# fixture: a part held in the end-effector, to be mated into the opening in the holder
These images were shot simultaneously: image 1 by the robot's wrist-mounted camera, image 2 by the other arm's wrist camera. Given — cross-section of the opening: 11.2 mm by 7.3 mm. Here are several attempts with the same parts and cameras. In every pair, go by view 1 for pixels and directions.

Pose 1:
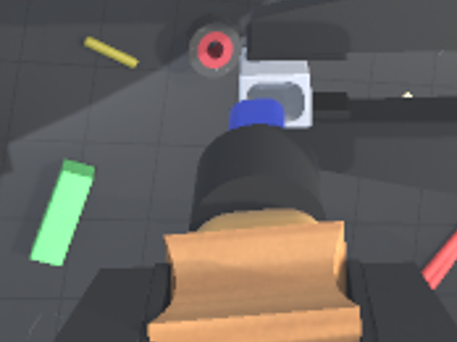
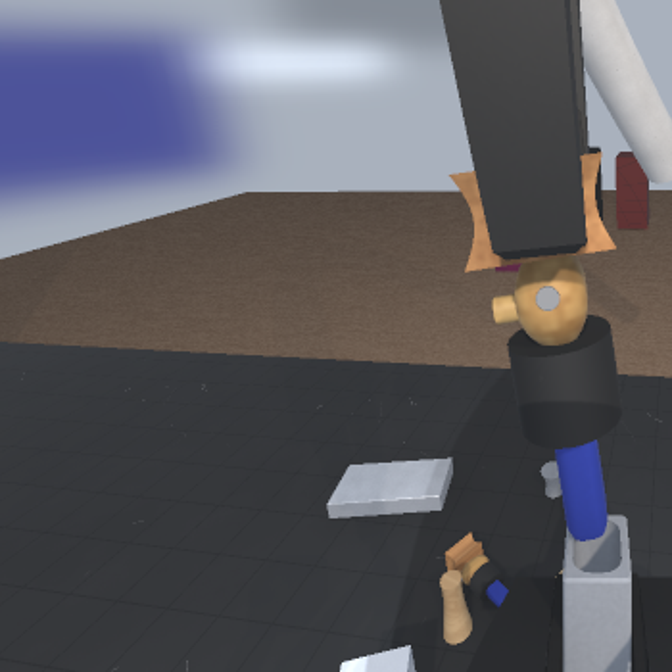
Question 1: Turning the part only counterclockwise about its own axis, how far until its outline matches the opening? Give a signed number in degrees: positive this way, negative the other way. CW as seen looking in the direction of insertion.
-2
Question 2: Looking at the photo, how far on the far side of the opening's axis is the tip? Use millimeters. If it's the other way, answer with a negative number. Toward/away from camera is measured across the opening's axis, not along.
1.3
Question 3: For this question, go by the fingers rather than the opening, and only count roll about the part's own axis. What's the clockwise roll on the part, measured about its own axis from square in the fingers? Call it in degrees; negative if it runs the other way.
-3
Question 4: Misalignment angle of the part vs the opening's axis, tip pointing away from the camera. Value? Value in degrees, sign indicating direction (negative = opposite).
-8
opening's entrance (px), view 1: [275, 102]
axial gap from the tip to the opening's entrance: 1.1 mm

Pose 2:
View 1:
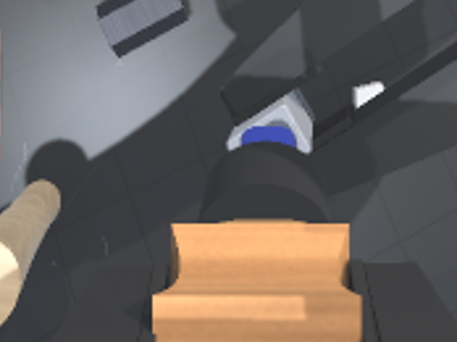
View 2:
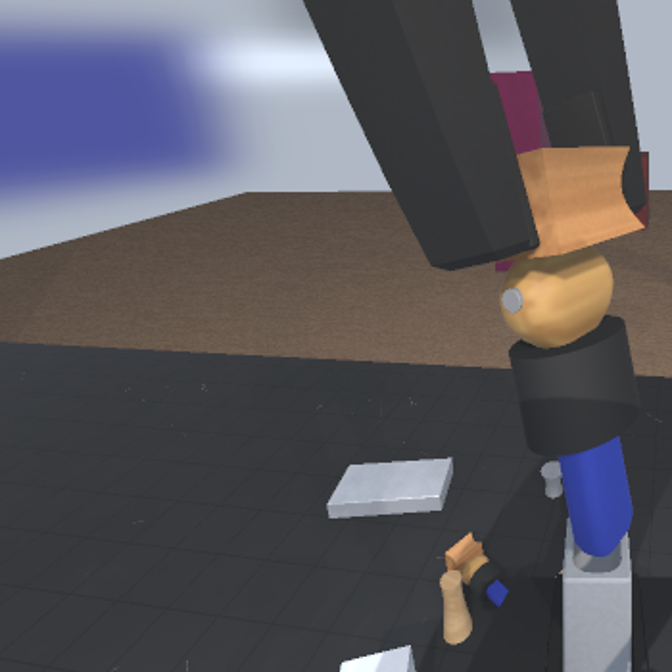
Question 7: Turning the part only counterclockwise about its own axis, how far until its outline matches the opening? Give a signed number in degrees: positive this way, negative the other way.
32
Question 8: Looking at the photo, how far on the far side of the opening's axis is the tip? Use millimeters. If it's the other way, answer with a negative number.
-1.8
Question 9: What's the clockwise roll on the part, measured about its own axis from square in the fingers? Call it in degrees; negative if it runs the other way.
0
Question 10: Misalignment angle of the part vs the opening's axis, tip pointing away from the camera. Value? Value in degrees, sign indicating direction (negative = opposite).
-9
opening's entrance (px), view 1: [268, 147]
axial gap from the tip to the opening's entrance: 2.1 mm

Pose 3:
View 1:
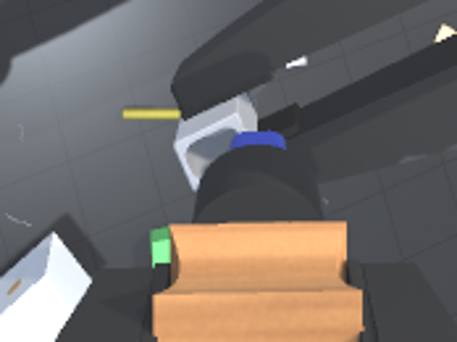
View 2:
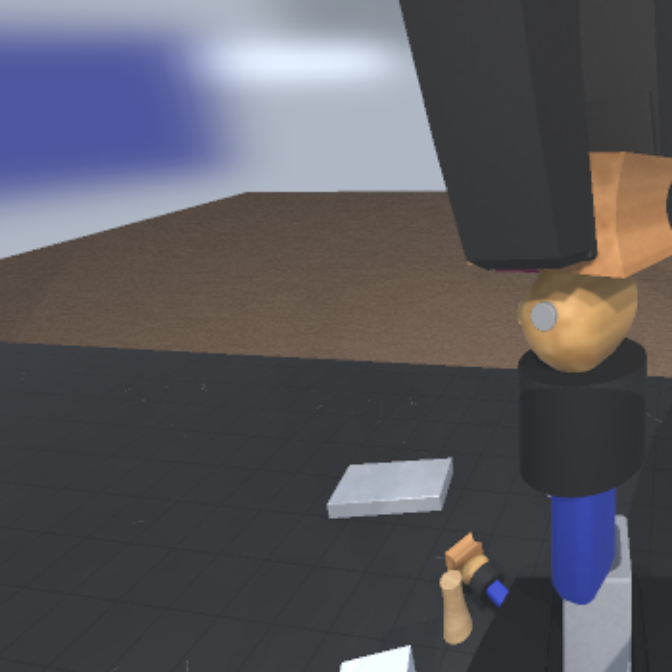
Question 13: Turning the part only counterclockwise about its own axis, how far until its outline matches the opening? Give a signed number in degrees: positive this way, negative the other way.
25
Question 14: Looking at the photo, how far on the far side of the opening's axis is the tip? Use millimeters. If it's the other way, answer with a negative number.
-2.4
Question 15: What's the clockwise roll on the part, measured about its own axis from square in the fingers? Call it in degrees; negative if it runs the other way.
0
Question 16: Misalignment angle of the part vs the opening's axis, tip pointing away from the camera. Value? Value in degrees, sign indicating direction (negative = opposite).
0
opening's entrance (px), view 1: [215, 153]
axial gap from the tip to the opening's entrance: 1.2 mm

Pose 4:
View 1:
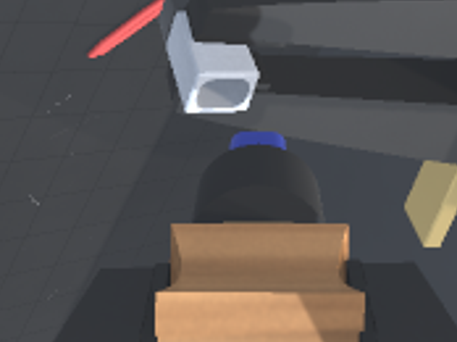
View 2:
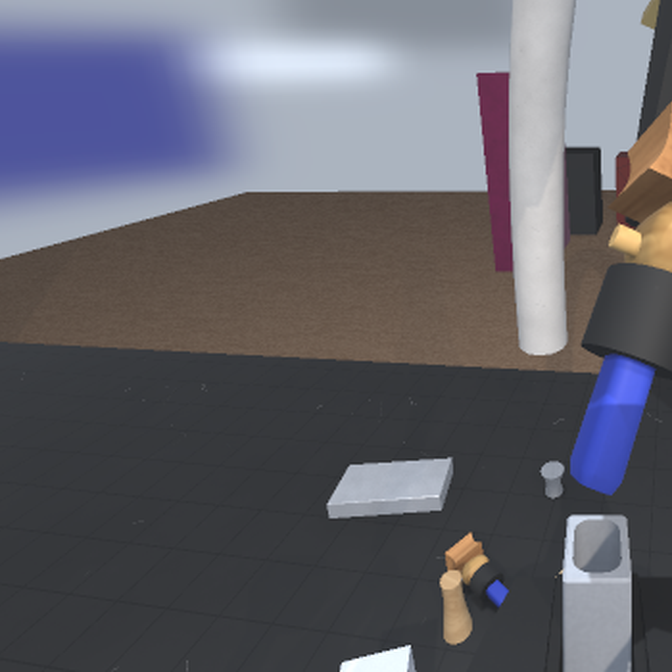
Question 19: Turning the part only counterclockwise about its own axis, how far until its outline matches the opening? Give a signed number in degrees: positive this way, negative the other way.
-12
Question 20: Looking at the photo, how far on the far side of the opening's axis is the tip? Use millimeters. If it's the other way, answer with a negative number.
2.8
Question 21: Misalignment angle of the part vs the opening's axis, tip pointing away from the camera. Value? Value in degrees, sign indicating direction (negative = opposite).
31
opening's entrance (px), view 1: [223, 93]
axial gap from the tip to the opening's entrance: 12.0 mm

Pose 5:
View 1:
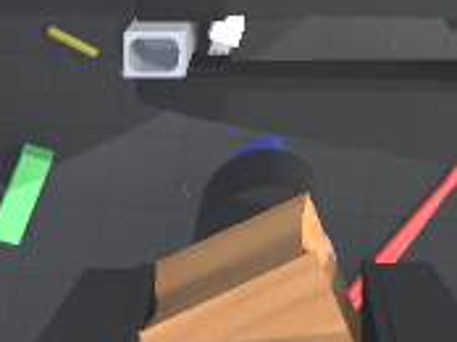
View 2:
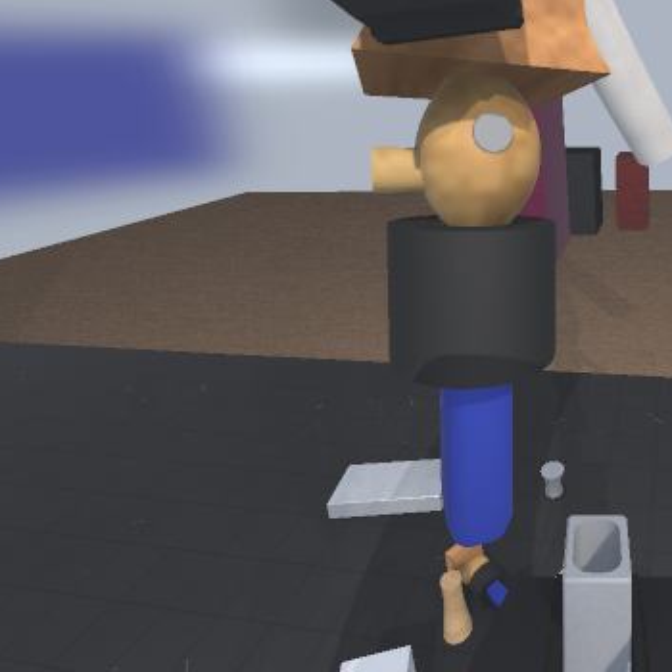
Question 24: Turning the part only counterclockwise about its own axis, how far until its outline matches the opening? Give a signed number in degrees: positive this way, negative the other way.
-23
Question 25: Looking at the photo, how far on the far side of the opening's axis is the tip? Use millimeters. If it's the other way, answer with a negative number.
7.0
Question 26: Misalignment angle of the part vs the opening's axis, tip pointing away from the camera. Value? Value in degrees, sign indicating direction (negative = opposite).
0
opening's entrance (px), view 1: [153, 54]
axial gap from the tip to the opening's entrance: 20.6 mm

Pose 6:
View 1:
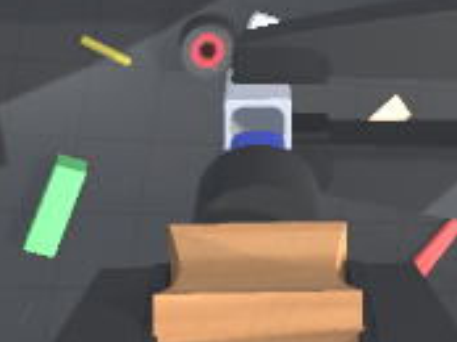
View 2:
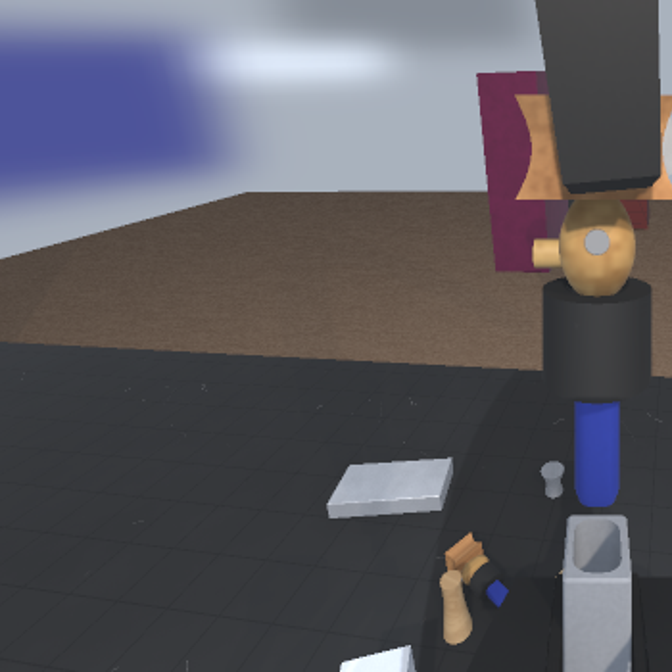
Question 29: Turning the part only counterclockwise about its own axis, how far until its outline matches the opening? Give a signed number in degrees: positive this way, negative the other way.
0
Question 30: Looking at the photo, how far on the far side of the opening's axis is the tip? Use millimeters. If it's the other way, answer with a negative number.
0.0
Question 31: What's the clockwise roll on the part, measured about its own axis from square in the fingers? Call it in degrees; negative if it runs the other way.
0
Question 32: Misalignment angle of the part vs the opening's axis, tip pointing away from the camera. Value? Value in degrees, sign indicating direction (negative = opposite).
0
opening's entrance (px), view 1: [257, 125]
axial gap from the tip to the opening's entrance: 8.8 mm
